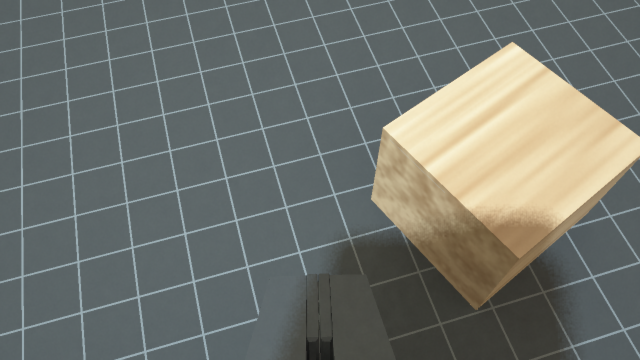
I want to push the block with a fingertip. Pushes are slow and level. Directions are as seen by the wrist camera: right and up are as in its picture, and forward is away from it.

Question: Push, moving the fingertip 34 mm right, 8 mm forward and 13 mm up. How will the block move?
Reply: It slides, and turns counterclockwise by about 20° (seen from above).

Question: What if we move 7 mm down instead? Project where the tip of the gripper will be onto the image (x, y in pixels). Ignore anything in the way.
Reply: (318, 346)

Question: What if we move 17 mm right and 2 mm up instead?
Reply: (405, 300)

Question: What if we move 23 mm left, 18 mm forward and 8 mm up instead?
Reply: (218, 253)
